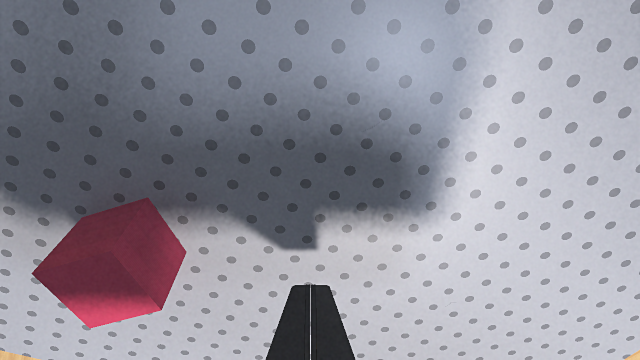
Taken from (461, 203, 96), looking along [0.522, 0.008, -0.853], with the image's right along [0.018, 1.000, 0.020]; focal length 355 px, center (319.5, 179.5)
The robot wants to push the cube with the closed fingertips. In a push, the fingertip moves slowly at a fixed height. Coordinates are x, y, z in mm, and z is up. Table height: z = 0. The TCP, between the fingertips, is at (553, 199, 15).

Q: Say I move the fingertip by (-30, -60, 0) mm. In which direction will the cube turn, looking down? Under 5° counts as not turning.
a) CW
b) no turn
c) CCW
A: c
